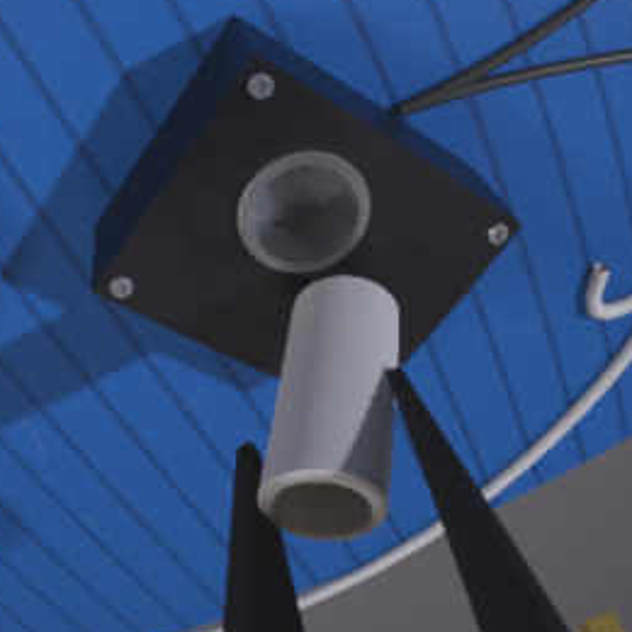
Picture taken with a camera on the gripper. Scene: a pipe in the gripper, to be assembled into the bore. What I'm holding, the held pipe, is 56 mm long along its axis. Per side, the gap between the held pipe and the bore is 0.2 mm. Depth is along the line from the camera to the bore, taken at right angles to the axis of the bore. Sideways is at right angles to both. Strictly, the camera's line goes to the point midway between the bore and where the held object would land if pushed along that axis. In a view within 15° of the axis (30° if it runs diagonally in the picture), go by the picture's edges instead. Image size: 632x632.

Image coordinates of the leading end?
(345, 316)
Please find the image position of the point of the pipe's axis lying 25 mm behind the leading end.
(337, 394)
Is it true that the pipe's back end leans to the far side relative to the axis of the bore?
yes
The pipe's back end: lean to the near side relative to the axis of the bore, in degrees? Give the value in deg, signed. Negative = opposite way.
-2
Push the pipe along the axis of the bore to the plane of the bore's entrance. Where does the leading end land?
(336, 294)
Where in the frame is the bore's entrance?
(305, 215)
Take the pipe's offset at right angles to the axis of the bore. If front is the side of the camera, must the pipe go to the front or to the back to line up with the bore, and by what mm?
To the front, 25.0 mm.
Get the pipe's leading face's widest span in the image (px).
106
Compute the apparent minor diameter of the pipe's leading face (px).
77
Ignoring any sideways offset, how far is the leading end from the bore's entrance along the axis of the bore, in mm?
9.8 mm
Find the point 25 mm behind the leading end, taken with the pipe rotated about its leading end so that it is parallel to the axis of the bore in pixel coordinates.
(371, 381)
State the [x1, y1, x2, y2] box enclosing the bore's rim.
[250, 165, 359, 263]
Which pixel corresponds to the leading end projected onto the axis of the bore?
(314, 236)
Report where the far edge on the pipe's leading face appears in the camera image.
(360, 352)
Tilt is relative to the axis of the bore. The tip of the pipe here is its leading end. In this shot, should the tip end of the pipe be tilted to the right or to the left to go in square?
It should be tilted to the left.
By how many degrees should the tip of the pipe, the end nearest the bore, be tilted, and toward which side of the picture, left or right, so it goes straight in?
19° to the left
